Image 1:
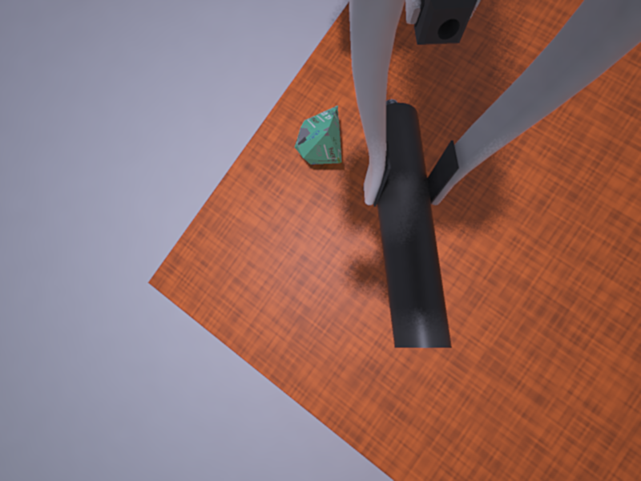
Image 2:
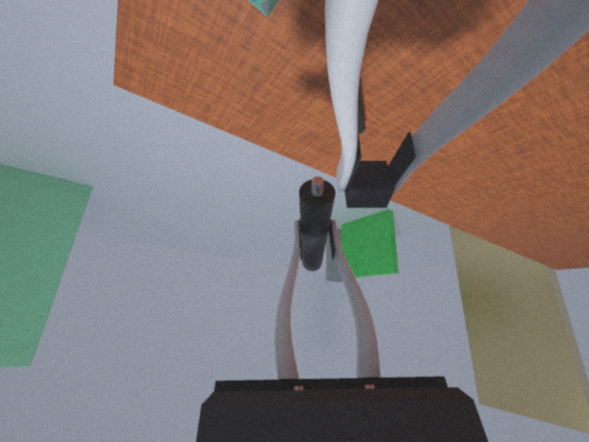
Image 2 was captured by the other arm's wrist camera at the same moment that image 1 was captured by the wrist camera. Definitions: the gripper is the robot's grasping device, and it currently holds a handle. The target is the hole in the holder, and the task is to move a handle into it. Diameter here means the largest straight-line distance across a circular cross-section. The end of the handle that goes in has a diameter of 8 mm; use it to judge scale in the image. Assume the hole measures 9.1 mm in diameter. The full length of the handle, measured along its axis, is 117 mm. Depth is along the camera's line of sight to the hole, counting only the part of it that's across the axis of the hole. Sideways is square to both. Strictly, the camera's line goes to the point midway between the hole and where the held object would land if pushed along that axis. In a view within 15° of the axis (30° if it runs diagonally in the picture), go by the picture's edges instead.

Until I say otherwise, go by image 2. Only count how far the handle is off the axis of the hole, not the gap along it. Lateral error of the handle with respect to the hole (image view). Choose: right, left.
Left
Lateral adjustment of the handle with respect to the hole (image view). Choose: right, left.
Right
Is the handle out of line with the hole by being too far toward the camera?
No
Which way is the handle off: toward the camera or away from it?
Away from the camera, 20.1 mm.
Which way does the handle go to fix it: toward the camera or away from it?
Toward the camera, 20.1 mm.
